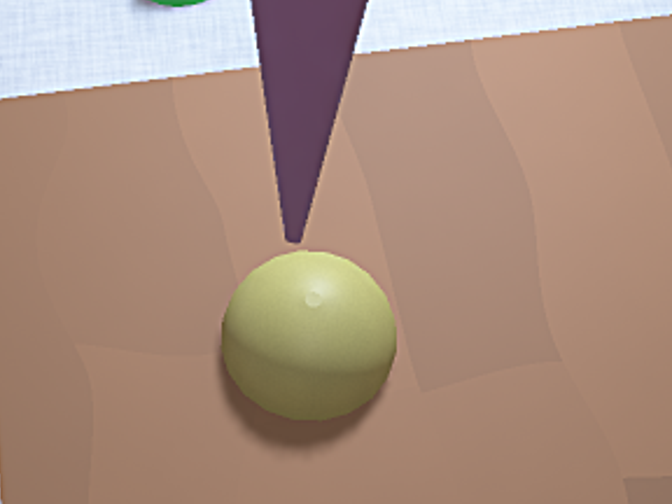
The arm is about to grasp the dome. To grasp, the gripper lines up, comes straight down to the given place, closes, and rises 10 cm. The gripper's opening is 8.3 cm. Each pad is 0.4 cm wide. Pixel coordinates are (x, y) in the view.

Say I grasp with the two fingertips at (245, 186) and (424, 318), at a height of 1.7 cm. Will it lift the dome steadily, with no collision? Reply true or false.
false
